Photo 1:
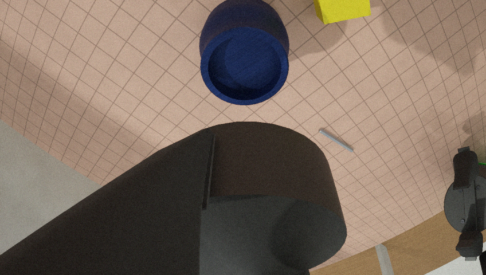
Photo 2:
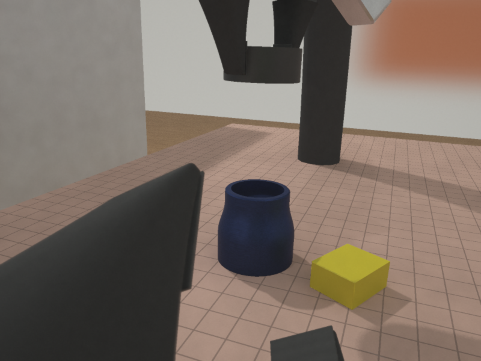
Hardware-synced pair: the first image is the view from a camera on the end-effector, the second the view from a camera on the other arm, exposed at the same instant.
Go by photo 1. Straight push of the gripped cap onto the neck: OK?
Yes. It's lined up and straight, so slide it straight on.
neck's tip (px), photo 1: [244, 69]
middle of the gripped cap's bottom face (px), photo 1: [246, 187]
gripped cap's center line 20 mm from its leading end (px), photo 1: [246, 245]
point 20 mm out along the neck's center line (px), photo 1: [245, 88]
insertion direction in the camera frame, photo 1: [0.00, -0.67, 0.74]
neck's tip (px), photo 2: [257, 188]
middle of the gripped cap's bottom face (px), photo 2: [261, 81]
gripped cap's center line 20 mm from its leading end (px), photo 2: [262, 50]
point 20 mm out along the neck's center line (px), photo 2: [258, 163]
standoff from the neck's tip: 79.1 mm
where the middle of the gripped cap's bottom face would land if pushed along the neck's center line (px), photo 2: [257, 188]
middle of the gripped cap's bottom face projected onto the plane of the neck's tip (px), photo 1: [244, 70]

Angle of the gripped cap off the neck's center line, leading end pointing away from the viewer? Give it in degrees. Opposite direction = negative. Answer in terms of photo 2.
0
